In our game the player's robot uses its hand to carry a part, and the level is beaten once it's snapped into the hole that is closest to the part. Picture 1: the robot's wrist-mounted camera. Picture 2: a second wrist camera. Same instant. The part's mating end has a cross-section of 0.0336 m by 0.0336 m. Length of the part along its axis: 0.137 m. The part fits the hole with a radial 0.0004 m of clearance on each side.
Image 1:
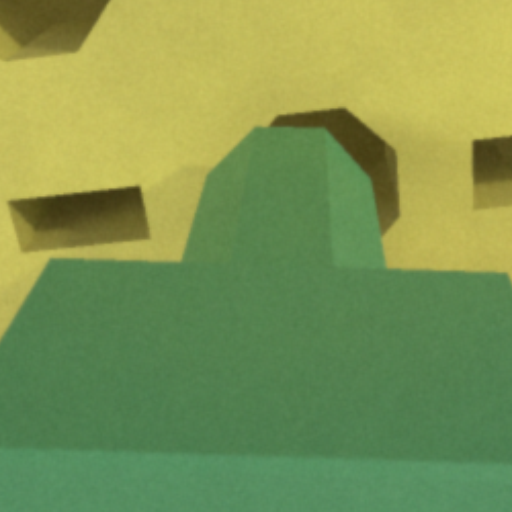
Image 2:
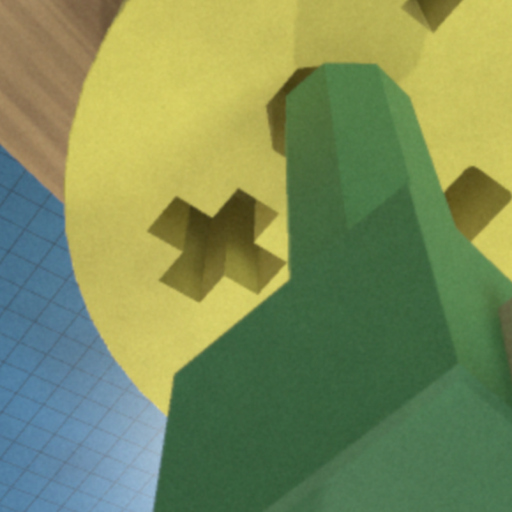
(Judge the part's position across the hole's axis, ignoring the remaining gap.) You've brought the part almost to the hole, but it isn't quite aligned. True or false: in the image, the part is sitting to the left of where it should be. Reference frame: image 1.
True
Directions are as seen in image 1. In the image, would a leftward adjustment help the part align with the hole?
No
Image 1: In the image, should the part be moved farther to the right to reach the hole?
Yes
